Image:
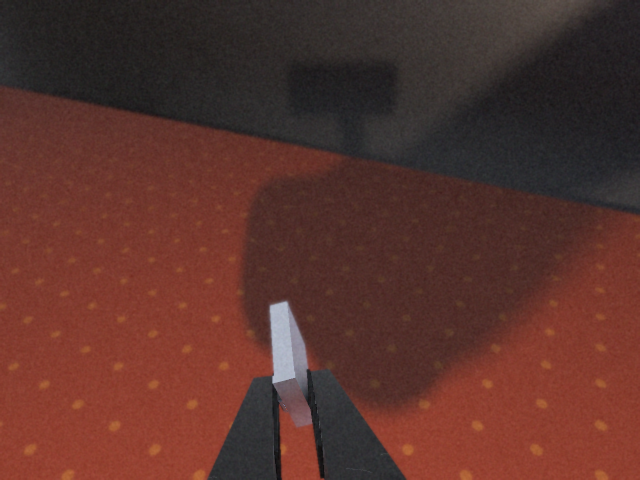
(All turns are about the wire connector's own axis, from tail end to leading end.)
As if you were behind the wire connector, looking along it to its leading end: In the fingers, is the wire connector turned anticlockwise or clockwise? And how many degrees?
12° anticlockwise
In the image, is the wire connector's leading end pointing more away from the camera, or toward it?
Away
